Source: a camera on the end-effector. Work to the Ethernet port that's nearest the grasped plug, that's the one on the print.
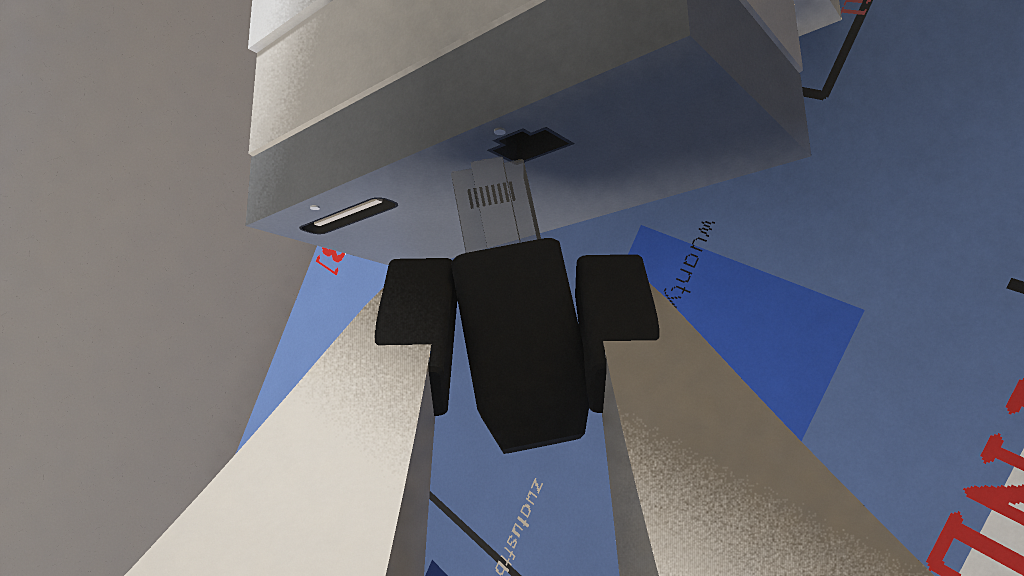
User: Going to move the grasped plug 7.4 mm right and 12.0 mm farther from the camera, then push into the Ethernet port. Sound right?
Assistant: Not yet. Swing the grasped plug's rear end 10 degrees left, pivoting on its tip. Roll it 39 degrees counterclockwise, as seen from its rear end. Then make that move, and slide it straight in.

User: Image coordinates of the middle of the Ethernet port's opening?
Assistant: (530, 146)

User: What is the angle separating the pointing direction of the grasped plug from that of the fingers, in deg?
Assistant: 37 degrees

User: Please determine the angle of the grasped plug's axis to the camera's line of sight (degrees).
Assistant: 64 degrees

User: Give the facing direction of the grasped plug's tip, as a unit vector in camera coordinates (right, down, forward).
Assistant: [-0.19, -0.94, 0.28]

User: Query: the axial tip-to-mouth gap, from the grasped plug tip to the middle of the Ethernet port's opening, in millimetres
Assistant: 10.5 mm

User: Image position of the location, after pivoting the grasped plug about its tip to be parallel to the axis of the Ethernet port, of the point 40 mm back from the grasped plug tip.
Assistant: (490, 426)

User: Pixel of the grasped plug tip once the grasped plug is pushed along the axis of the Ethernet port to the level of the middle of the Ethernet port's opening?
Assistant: (487, 114)
